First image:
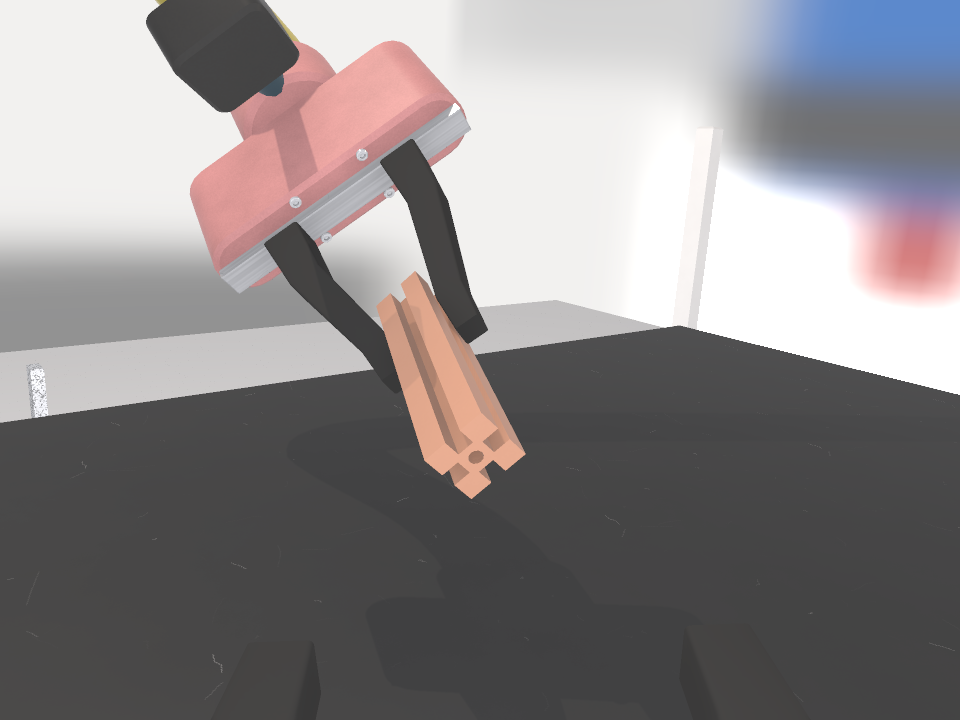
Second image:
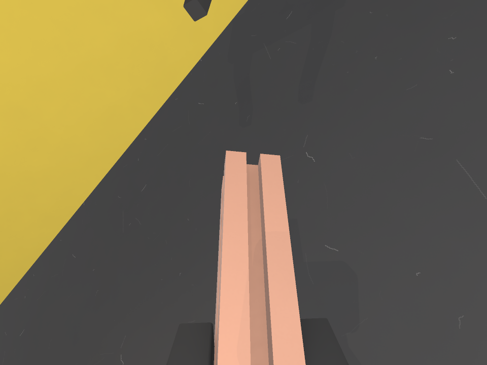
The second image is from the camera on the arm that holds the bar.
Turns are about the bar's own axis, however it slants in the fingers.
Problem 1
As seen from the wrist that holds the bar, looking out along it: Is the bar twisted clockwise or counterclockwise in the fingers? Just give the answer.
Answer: Clockwise
